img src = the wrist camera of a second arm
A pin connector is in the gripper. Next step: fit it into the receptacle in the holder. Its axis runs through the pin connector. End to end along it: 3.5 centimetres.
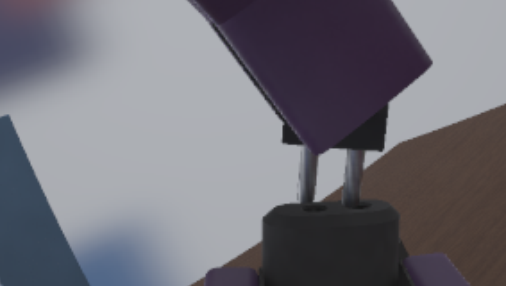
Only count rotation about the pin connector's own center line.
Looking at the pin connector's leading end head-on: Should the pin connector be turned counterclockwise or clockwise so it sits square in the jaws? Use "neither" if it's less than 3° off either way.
Clockwise

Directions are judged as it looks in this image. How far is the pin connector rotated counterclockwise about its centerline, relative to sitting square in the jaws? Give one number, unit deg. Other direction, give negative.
-18

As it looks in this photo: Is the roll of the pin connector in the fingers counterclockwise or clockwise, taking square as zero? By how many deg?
Clockwise, 18°

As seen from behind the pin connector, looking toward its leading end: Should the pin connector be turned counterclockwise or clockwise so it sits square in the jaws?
Counterclockwise
